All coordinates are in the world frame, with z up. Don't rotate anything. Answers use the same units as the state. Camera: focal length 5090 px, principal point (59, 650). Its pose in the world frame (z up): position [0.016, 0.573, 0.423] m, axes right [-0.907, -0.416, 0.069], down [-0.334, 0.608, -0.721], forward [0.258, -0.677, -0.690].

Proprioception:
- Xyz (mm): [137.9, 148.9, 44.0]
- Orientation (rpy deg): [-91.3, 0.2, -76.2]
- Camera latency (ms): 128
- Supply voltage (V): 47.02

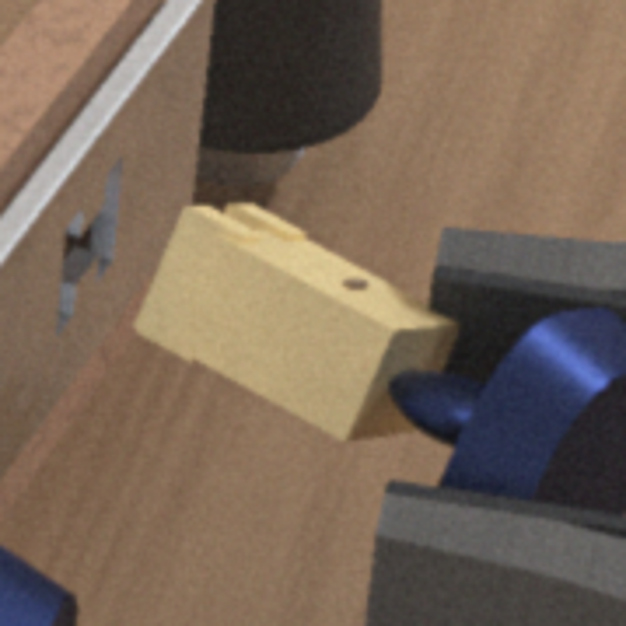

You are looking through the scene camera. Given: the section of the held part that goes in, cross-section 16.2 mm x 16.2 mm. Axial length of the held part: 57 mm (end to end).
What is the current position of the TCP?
[137.9, 148.9, 44.0]
